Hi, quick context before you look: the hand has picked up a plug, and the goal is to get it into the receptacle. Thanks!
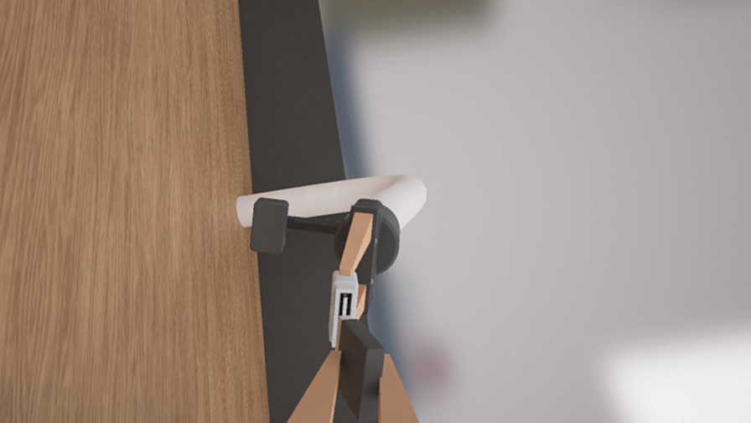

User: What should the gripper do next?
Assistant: Tilt the plug's rear end 18° left, pivoting on its leading end. Turn it 3° counterclockwise, as seen from its rear end. Move the plug 2.4 mm right. Then slide it straight in.
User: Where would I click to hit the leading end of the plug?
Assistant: [341, 344]
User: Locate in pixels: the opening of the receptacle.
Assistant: [344, 318]
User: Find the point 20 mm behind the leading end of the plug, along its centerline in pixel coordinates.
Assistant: [357, 365]
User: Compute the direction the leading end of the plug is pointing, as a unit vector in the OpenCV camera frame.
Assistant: [-0.43, -0.14, 0.89]
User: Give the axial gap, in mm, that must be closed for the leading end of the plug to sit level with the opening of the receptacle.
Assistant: 25.1 mm
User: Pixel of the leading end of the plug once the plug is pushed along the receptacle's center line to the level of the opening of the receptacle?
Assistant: [339, 319]
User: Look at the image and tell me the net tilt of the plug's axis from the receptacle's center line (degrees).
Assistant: 19
